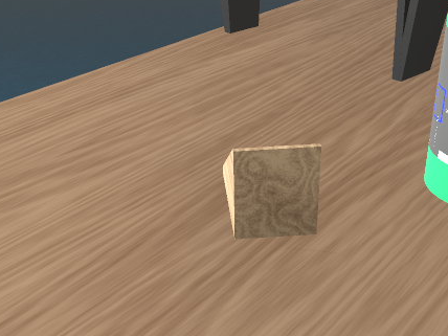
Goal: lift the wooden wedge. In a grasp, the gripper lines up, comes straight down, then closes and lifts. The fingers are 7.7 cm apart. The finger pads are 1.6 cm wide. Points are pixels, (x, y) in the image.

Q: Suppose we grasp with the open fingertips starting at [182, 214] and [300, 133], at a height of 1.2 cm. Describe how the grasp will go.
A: It slips out of the fingers as they lift.
